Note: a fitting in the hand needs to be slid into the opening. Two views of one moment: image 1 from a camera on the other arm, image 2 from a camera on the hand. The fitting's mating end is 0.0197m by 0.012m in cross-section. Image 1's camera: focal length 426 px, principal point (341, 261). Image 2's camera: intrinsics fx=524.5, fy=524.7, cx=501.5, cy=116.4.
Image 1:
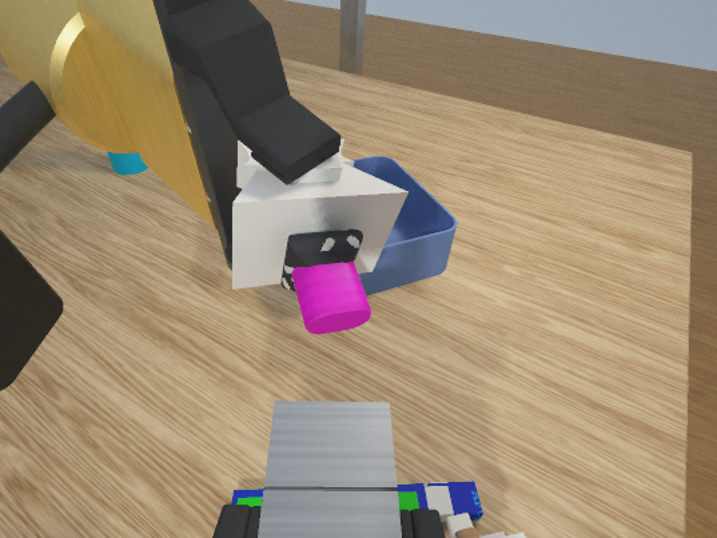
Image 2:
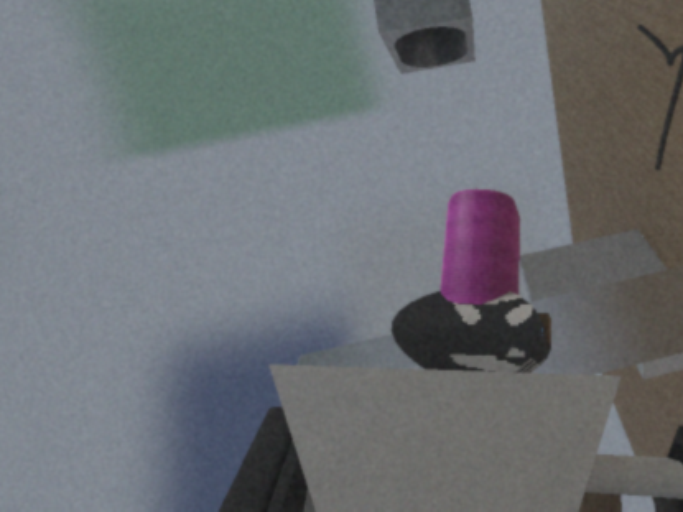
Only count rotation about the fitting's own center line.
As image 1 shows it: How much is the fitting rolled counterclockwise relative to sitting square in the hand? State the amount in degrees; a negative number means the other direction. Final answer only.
-8
